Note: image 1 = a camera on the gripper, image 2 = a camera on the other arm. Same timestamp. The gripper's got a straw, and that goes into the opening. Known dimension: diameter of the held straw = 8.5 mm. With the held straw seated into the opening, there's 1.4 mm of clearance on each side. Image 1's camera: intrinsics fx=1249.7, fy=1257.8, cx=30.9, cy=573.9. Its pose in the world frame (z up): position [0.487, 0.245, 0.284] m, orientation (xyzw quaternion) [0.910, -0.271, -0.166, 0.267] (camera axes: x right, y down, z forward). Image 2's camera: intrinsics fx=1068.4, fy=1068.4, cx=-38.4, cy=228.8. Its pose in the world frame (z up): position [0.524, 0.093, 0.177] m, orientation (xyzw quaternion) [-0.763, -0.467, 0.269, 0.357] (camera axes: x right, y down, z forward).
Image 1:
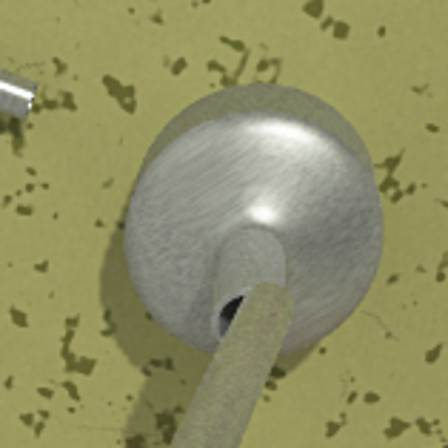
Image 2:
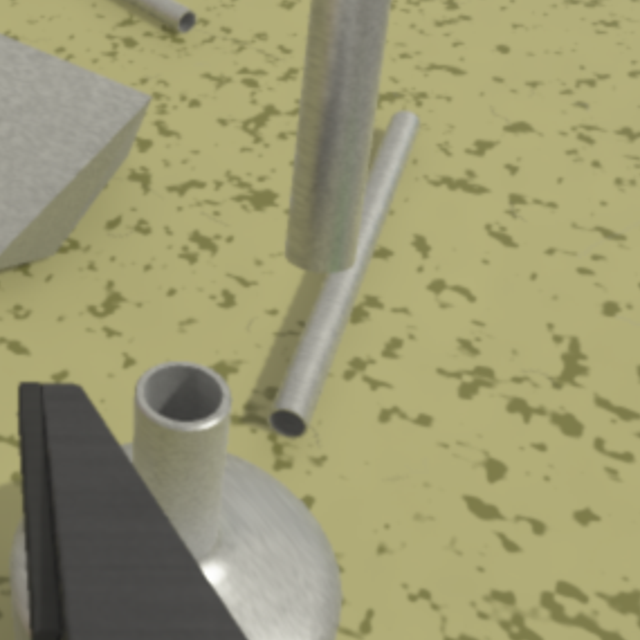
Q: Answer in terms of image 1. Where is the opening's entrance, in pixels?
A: (248, 323)
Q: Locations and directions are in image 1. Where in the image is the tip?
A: (267, 307)
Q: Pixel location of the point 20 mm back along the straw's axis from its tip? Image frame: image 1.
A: (243, 360)
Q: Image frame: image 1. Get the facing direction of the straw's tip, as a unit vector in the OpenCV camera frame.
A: [0.32, -0.56, 0.77]
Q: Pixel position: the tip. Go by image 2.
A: (319, 256)
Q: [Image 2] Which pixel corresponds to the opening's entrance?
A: (182, 392)
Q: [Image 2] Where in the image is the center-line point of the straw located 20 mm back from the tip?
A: (337, 106)
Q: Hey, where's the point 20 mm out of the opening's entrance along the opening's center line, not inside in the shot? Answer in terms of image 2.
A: (189, 288)
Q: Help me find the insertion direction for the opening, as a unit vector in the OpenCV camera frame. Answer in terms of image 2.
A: [0.08, 0.80, 0.60]
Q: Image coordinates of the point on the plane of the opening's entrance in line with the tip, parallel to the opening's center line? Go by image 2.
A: (294, 412)
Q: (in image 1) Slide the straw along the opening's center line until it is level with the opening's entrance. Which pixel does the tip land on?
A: (268, 243)
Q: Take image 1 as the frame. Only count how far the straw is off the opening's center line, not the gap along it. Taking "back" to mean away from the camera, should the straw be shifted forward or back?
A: back
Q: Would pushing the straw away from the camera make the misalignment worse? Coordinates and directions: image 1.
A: No
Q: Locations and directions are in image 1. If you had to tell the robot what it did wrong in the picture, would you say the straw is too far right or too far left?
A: I'd say it's too far right.
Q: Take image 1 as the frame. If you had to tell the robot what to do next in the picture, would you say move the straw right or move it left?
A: I'd say move it left.
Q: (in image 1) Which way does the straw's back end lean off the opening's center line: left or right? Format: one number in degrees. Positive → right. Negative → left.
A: -10
